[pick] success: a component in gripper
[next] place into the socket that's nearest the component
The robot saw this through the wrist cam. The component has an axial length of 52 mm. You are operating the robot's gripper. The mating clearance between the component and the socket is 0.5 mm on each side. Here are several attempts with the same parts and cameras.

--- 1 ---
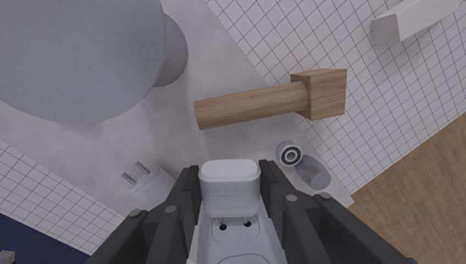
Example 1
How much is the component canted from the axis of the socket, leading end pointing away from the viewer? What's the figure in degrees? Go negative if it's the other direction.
+5
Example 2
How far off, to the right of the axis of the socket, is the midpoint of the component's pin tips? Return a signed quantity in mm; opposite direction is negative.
-2
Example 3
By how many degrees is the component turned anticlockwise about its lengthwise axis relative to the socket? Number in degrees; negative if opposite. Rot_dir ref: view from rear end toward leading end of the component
-8
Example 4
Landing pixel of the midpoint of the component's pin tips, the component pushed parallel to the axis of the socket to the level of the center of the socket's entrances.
x=233, y=223

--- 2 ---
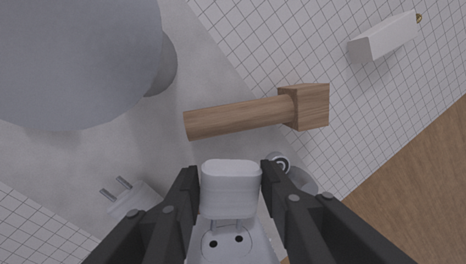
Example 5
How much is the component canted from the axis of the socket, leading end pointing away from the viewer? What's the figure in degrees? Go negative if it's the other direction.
-1
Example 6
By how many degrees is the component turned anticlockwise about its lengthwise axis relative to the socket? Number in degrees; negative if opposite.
-3
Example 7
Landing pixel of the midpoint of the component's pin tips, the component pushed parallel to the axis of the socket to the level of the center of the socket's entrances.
x=226, y=237

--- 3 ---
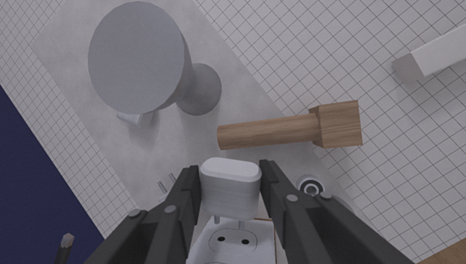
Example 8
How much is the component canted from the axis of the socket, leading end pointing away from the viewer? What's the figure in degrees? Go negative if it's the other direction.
+18
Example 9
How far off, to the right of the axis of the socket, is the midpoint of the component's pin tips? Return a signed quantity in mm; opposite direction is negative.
-3
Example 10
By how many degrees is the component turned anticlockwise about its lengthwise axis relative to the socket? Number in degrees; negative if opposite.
-1
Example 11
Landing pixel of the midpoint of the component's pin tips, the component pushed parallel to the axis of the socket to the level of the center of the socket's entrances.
x=229, y=241

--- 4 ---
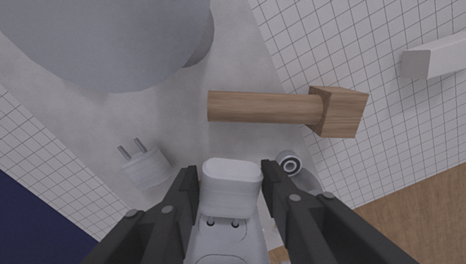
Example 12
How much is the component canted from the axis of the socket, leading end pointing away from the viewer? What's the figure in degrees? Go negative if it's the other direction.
0
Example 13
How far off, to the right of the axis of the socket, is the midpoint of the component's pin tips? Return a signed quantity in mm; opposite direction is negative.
0
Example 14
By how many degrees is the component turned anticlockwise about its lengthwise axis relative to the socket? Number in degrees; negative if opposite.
0
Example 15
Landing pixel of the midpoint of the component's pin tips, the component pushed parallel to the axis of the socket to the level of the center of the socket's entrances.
x=222, y=223

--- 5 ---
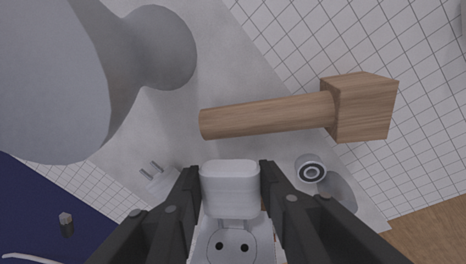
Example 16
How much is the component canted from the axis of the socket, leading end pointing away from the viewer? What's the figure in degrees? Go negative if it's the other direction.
-10
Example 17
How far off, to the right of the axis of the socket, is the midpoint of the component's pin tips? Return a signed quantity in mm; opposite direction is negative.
+3
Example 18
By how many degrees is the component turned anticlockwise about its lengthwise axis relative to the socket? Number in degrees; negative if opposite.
0
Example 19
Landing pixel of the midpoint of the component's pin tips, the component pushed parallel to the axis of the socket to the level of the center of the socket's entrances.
x=234, y=238

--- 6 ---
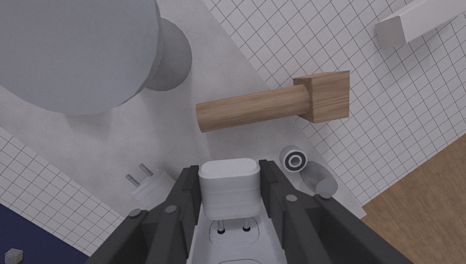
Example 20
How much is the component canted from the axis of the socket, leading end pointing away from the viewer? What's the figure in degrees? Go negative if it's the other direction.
0
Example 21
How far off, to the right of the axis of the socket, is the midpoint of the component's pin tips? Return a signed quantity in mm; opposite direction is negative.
0
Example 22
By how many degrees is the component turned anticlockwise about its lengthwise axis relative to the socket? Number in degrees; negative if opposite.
0
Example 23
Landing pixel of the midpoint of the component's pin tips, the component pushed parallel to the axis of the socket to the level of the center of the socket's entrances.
x=233, y=229

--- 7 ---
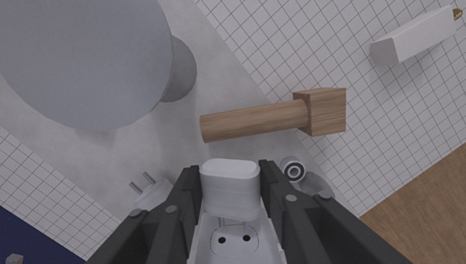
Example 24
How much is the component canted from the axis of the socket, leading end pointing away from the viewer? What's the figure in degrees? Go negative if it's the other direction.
+2
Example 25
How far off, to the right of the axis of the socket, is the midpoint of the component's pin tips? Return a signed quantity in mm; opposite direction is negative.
0
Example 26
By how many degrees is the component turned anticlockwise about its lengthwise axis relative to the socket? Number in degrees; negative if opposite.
-20
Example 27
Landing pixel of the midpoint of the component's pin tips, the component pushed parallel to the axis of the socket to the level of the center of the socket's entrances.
x=234, y=241
